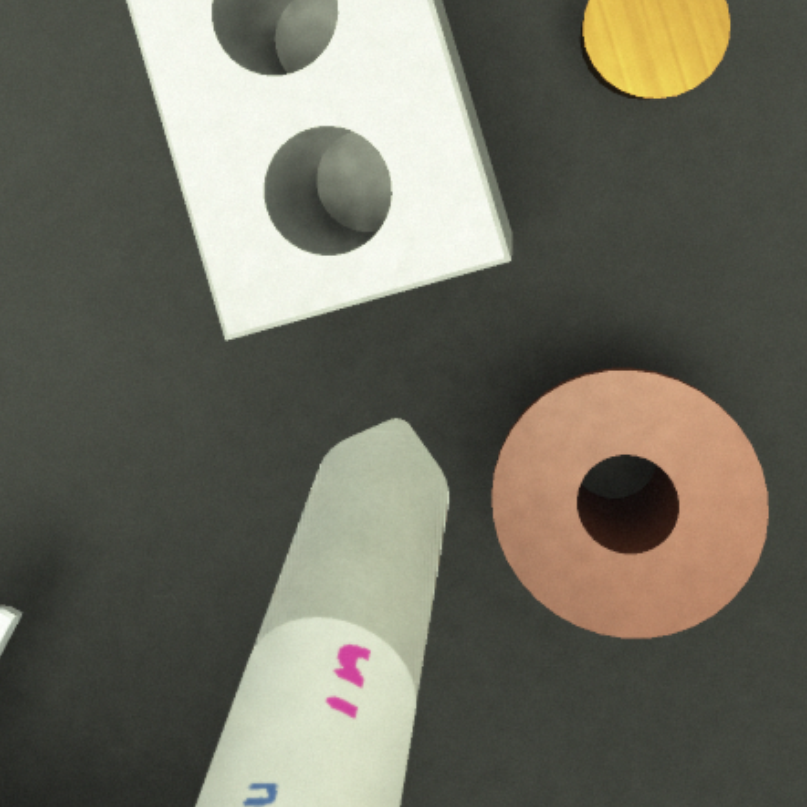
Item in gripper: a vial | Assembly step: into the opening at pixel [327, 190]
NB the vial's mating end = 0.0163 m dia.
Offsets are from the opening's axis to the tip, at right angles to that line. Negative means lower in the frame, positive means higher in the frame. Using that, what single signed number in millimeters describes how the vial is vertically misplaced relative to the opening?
-31.8 mm

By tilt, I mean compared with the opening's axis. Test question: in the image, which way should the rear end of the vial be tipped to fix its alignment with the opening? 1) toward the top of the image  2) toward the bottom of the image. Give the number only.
1

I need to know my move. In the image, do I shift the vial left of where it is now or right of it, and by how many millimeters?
Left of it, 9.5 mm

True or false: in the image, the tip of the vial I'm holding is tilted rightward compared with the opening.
True

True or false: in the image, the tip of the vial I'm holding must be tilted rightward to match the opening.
False
